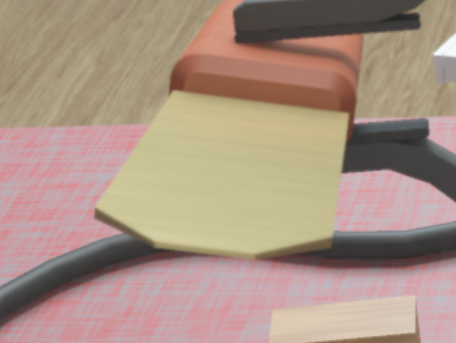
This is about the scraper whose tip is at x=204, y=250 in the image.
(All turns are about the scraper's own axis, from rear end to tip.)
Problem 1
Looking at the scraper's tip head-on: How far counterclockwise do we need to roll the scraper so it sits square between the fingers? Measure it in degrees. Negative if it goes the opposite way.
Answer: +12

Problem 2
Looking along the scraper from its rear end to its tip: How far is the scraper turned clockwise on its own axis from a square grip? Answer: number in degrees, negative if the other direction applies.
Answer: -12

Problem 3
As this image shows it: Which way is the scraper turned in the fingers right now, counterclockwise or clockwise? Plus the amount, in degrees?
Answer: Clockwise, 12 deg
